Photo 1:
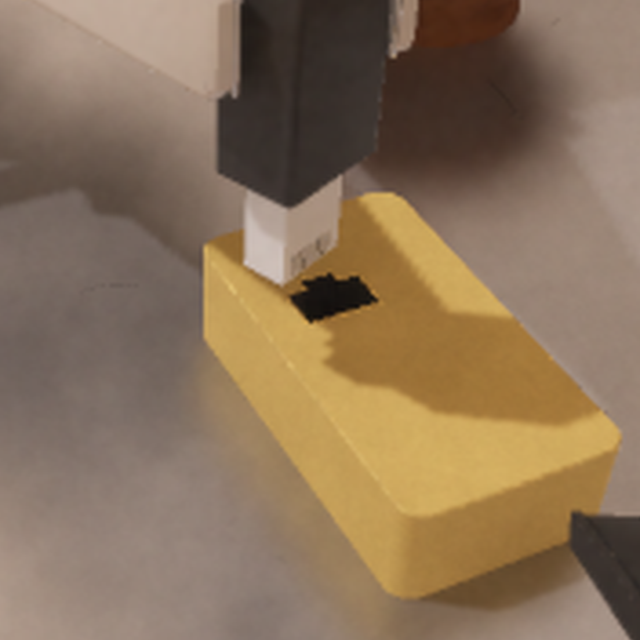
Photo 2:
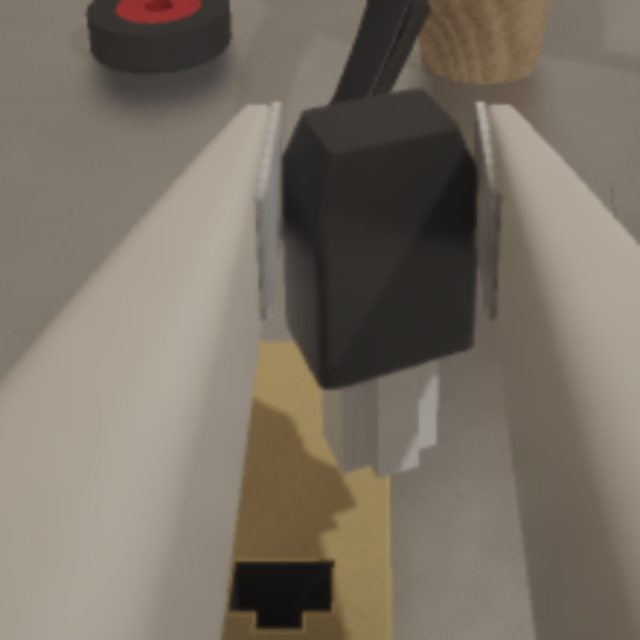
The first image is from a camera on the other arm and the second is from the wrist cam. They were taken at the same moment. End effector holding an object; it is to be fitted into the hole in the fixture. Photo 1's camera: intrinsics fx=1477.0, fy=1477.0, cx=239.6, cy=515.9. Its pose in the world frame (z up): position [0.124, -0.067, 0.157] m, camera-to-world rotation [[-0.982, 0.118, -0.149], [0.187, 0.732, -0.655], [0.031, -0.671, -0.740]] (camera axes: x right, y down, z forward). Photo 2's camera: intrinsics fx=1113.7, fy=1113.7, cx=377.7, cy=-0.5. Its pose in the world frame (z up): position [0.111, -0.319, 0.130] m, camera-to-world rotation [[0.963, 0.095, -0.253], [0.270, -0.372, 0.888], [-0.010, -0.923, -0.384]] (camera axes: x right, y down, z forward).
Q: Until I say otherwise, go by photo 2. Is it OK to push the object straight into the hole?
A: Not yet. Roll the object 23° clockwise, as seen from its top. Move the object 12 mm to the left and 5 mm toward the viewer. Then push it straight in.
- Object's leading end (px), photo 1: (290, 256)
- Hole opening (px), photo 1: (333, 299)
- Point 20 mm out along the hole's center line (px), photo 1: (345, 186)
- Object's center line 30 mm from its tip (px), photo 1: (302, 56)
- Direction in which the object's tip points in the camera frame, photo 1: [-0.02, 0.67, 0.74]
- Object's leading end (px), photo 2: (379, 440)
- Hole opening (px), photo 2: (282, 586)
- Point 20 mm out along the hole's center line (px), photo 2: (274, 455)
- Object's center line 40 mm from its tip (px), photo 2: (379, 141)
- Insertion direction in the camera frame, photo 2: [0.01, 0.92, 0.38]
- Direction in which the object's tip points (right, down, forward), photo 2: [0.00, 0.92, 0.39]
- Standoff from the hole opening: 16 mm
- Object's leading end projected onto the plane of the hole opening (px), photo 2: (380, 541)
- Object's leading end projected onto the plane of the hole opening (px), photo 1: (284, 345)
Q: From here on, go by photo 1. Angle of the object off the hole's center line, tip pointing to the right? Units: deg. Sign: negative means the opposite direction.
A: 1
